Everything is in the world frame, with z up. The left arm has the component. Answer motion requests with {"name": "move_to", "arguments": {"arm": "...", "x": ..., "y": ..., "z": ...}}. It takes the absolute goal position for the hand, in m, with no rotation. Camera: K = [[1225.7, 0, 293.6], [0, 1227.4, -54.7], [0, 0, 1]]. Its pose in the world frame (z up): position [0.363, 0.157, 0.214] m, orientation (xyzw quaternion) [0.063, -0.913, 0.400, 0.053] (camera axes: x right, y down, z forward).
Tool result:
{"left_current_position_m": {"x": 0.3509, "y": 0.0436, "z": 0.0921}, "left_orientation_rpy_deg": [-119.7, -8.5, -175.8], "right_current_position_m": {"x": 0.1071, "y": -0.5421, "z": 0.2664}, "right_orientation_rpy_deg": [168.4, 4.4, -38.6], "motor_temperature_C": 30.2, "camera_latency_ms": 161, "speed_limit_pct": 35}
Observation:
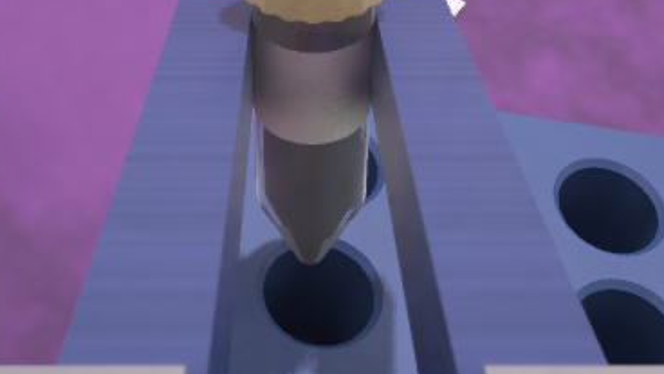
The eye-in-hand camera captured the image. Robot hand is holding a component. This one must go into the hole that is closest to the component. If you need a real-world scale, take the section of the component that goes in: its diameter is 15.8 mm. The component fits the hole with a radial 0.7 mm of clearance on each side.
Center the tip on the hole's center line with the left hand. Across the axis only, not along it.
{"name": "move_to", "arguments": {"arm": "left", "x": 0.3485, "y": 0.0470, "z": 0.0921}}

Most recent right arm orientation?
[168.4, 4.4, -38.6]
